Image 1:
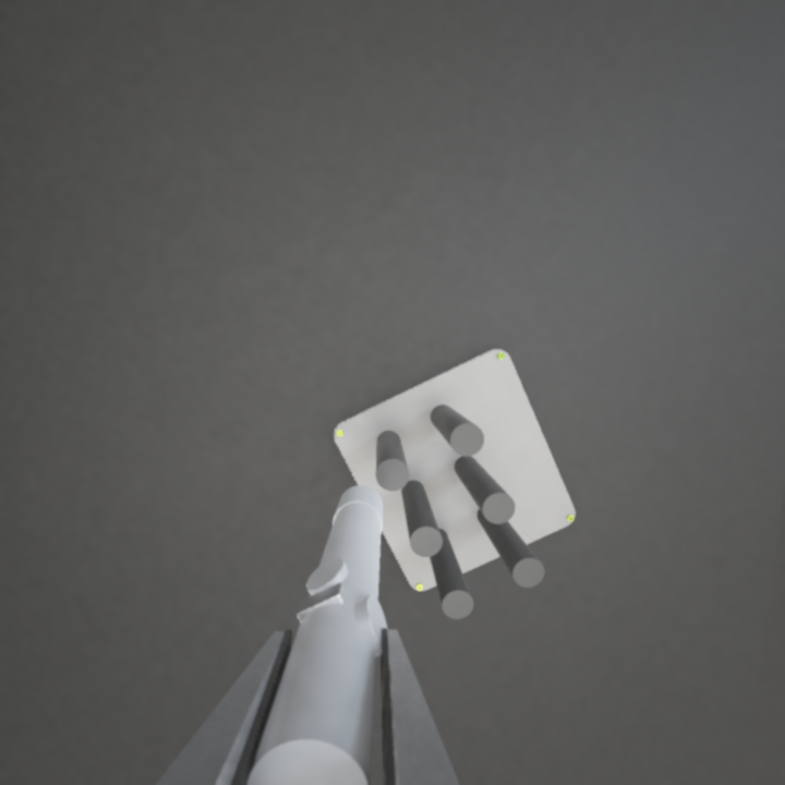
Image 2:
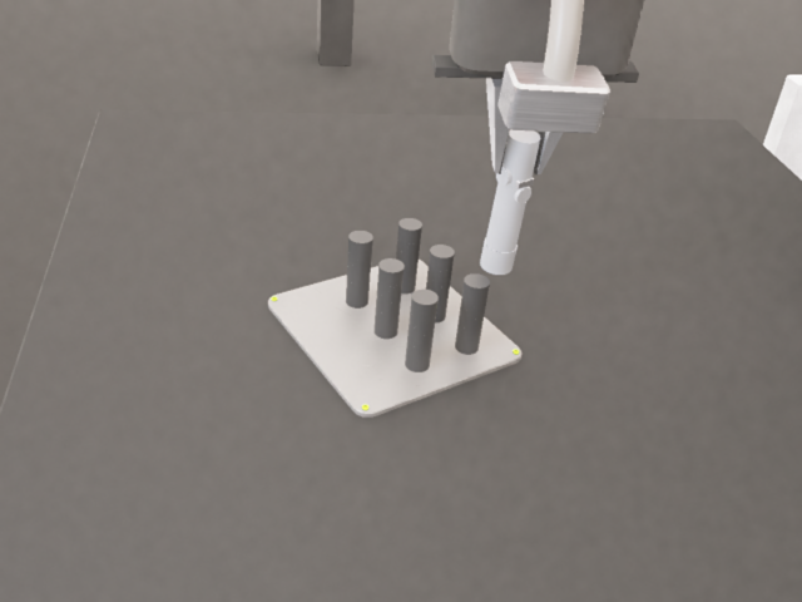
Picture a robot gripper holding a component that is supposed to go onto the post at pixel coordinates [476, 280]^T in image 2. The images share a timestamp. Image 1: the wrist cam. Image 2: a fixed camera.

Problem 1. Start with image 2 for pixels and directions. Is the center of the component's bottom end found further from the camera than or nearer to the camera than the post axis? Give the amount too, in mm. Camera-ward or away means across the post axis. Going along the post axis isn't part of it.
further, 17.4 mm
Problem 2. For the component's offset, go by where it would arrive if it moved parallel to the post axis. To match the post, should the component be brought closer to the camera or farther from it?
Closer
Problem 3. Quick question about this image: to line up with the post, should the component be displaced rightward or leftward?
It should be displaced leftward.
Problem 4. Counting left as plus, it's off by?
-10.0 mm
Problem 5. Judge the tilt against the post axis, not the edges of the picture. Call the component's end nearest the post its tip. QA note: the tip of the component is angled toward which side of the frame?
Left
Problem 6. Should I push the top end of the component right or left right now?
Left
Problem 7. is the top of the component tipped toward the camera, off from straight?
yes
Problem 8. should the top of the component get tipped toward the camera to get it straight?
no
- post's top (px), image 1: [392, 475]
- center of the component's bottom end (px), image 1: [360, 506]
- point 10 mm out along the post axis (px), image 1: [393, 484]
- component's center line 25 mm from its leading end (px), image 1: [355, 538]
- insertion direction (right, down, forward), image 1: [-0.02, -0.12, 0.99]
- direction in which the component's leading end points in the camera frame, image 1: [0.00, -0.05, 1.00]
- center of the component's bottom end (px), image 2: [496, 265]
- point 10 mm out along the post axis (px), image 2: [479, 266]
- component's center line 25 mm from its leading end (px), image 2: [503, 231]
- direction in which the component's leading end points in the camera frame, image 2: [-0.11, 0.78, 0.62]
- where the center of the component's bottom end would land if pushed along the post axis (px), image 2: [495, 268]
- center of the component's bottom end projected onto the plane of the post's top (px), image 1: [361, 504]
